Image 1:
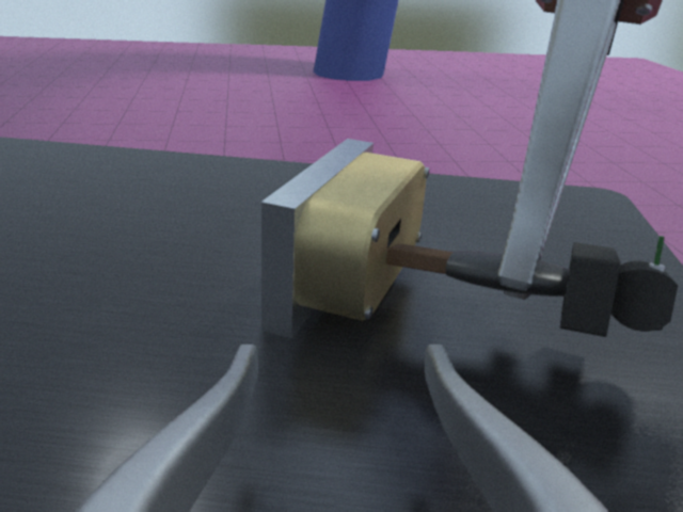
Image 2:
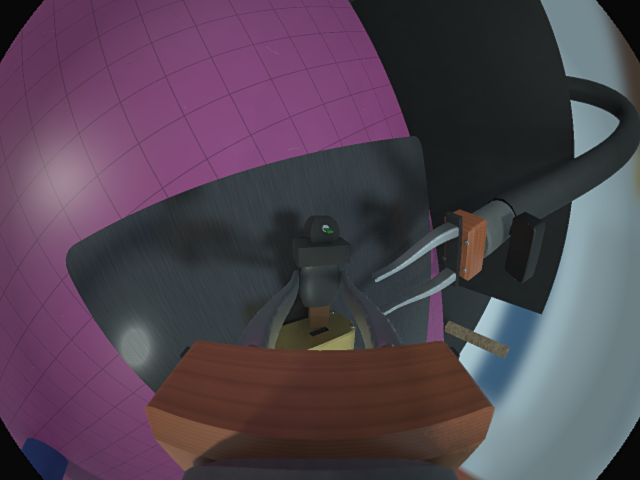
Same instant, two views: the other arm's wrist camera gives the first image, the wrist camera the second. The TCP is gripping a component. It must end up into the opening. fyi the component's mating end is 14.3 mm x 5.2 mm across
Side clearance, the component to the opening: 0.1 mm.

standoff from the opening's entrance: 1.0 mm
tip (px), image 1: [392, 253]
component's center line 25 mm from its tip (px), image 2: [319, 296]
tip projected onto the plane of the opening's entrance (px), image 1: [389, 252]
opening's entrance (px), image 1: [394, 232]
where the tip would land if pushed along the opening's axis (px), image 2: [318, 326]
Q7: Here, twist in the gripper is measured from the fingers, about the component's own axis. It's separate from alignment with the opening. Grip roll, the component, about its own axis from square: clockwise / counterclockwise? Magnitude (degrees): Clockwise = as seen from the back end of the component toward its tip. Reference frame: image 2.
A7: 16° counterclockwise
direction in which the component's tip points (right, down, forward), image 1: [-0.94, -0.16, 0.31]
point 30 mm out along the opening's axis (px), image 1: [489, 252]
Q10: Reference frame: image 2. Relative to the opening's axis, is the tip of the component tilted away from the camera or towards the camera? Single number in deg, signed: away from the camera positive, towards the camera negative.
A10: +2
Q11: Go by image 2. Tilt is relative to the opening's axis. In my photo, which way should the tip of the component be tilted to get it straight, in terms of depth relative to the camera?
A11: Toward the camera
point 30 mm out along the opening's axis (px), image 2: [318, 295]
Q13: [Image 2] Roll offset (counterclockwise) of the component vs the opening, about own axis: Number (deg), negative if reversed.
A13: -17
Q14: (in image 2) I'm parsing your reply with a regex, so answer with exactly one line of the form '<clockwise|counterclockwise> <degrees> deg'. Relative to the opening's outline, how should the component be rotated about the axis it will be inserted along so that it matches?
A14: counterclockwise 17 deg
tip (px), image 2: [318, 325]
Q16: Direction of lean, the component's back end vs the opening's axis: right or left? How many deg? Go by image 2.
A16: 2° right
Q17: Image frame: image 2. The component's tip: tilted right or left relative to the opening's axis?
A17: left
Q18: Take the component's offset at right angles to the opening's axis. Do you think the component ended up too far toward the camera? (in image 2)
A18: No
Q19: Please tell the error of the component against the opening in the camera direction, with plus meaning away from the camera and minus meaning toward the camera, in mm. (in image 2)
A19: +6.4 mm
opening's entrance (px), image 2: [319, 331]
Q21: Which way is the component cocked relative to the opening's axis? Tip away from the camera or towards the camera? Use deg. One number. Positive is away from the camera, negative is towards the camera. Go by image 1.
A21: +1
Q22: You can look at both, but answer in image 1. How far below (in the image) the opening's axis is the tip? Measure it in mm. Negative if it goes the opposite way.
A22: +6.4
